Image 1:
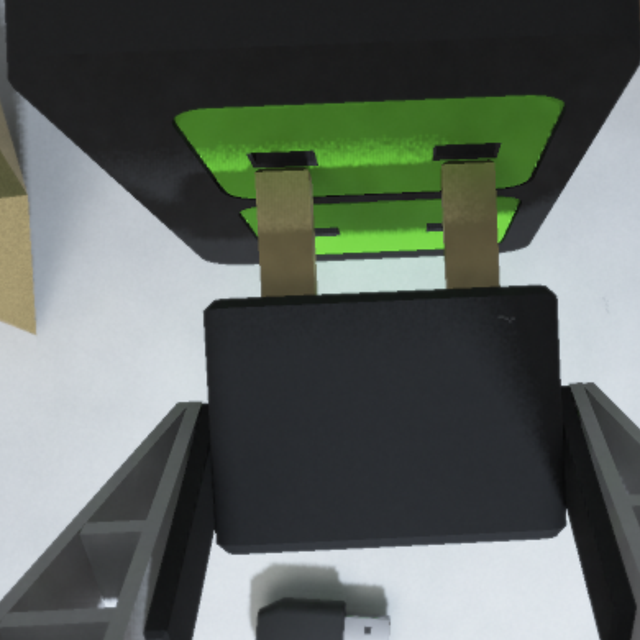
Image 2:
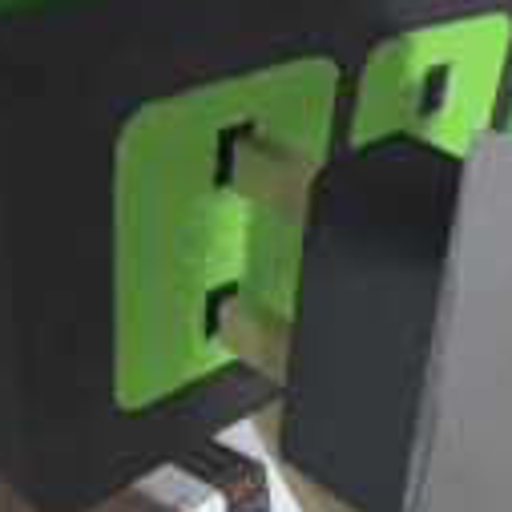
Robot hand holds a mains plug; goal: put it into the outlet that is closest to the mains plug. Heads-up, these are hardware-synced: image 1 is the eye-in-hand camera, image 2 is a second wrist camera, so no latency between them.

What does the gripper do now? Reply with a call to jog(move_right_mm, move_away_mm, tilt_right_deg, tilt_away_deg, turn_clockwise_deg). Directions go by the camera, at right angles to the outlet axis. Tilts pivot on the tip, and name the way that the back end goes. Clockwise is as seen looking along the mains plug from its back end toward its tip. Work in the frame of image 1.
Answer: jog(0.0, 0.0, 0, -3, 0)
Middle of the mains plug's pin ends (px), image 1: (375, 167)
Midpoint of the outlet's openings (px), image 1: (374, 155)
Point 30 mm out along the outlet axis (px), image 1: (387, 404)
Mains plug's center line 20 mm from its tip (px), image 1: (383, 334)
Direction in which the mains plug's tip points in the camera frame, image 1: [-0.05, -1.00, -0.04]
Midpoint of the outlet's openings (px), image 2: (226, 236)
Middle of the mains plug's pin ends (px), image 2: (234, 241)
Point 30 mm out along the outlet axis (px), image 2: (415, 360)
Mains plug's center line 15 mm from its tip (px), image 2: (328, 297)
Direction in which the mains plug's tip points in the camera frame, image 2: [-0.82, -0.47, 0.32]
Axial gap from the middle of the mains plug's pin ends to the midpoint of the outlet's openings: 1.4 mm
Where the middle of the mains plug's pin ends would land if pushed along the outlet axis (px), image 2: (226, 236)
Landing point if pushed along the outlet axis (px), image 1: (374, 155)
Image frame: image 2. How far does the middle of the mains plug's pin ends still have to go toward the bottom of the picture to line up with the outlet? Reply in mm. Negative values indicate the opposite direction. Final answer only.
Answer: 0.0
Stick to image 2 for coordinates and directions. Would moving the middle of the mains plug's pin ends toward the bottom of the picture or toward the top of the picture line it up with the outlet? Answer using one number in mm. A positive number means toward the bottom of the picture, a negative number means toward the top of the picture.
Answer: 0.0
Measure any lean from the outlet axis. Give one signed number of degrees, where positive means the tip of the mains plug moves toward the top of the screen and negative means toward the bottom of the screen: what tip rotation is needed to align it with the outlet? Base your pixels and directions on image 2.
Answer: 2
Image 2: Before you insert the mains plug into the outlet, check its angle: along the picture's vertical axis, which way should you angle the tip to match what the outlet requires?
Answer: Up
